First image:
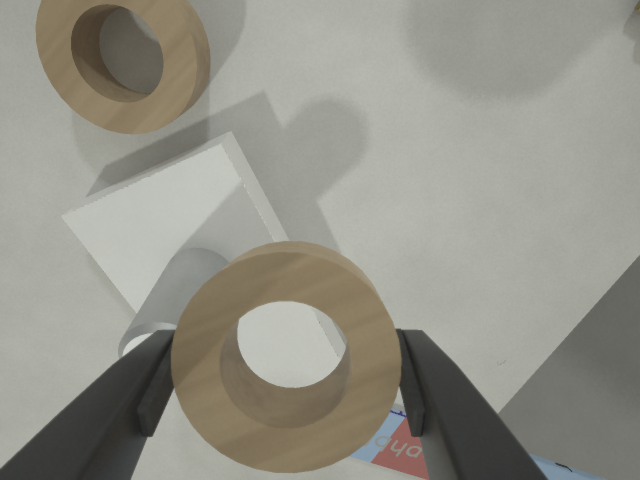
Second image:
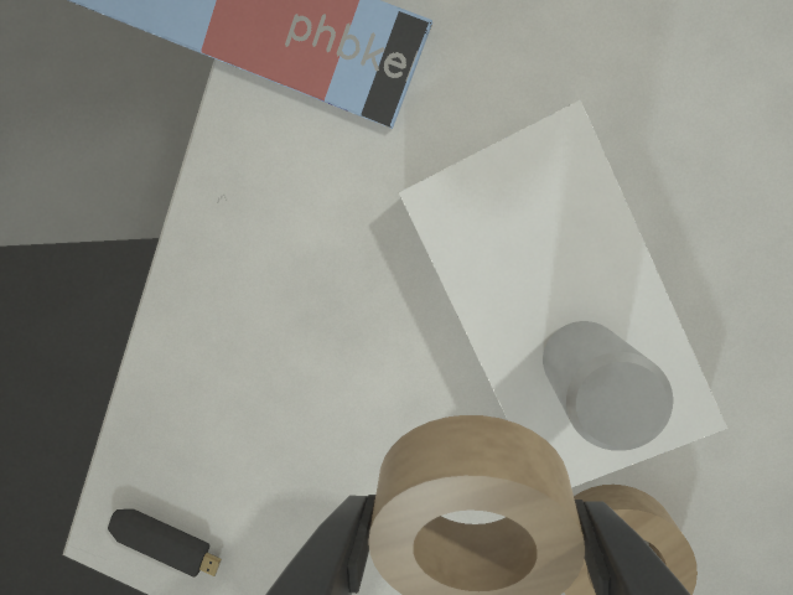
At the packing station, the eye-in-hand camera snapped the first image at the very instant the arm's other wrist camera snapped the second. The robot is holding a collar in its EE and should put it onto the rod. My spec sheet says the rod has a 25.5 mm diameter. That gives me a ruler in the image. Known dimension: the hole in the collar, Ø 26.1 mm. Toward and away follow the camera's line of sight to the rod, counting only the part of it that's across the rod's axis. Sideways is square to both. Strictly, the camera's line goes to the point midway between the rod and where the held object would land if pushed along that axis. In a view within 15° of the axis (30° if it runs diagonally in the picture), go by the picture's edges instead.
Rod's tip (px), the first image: (162, 364)
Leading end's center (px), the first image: (292, 335)
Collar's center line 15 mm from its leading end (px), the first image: (287, 360)
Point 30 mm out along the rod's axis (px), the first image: (116, 464)
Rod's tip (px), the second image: (621, 404)
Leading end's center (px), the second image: (472, 487)
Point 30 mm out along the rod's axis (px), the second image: (666, 457)
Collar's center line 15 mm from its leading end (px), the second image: (473, 541)
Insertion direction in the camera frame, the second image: [0.13, -0.14, 0.98]
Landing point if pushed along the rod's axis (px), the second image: (471, 469)
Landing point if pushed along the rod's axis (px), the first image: (294, 312)
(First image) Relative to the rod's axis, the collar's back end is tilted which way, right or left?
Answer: Left
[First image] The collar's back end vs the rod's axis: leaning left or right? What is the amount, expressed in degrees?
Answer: Left, 7 degrees
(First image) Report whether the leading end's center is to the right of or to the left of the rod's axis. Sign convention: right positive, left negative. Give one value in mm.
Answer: 29.4
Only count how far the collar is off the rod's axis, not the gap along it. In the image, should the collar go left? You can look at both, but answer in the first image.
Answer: Yes
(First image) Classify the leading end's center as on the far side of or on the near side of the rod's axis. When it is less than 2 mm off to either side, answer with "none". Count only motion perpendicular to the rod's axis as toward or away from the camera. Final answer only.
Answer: Near side
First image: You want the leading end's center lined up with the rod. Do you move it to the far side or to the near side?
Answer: Far side
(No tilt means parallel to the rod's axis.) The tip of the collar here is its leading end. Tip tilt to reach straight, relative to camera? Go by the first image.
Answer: 19° toward the camera.
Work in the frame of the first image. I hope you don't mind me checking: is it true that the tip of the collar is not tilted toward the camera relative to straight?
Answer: Yes
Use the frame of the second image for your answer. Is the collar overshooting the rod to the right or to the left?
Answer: left
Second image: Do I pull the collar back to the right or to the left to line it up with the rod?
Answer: right
